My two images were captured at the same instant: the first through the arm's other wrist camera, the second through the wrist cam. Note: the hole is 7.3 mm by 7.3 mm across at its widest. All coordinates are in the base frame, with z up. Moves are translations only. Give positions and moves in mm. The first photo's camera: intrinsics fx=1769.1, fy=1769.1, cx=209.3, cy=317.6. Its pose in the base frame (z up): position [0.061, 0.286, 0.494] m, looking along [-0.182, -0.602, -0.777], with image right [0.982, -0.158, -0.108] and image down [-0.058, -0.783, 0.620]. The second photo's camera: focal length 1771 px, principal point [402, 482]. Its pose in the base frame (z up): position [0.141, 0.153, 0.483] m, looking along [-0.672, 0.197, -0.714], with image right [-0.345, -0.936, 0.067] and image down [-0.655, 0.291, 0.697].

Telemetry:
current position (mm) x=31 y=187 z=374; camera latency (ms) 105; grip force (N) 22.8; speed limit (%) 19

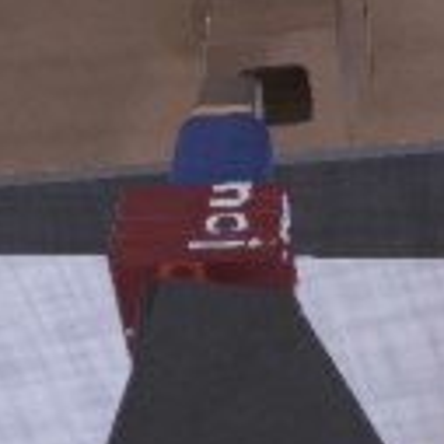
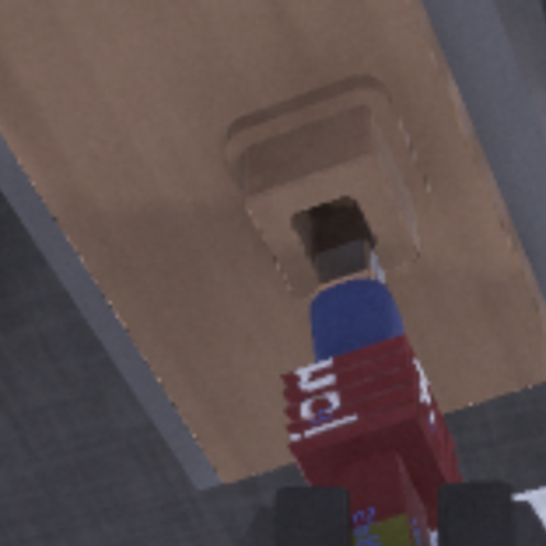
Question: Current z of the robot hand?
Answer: 374 mm
